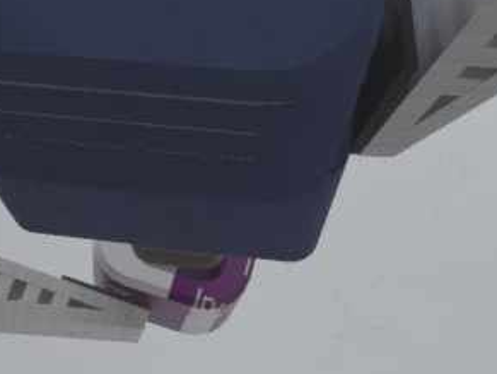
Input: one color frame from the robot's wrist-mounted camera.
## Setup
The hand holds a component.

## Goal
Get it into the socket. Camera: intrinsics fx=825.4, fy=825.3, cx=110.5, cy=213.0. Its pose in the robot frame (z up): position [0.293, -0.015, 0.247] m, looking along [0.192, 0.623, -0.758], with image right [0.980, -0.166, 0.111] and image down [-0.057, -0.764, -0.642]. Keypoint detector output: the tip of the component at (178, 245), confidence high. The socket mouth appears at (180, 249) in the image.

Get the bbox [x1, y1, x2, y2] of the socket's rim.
[132, 217, 228, 281]
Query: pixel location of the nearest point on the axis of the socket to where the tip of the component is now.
(186, 225)
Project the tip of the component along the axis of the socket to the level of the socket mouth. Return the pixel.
(171, 268)
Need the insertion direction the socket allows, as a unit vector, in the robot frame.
[0.14, 0.30, -0.95]
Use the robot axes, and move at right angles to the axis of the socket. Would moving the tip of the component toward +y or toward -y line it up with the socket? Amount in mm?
3.2 mm +y
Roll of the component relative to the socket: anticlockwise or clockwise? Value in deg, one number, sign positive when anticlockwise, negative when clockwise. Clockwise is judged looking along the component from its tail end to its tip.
9
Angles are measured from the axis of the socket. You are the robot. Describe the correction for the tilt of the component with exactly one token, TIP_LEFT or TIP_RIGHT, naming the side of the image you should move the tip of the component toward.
TIP_LEFT
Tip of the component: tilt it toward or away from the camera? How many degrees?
Toward, 4°
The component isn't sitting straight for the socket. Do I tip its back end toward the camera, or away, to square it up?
Away
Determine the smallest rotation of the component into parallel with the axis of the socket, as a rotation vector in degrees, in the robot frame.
[-1, 8, 2]
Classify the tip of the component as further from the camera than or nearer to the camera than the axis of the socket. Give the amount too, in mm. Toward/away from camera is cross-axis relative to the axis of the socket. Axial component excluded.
3.9 mm nearer
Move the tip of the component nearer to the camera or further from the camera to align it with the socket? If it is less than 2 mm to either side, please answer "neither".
further
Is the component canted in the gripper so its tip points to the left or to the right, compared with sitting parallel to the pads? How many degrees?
8° right
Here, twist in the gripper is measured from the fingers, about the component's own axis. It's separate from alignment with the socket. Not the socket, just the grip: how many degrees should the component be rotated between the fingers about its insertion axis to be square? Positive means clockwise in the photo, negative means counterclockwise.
-6°
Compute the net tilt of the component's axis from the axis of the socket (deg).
8
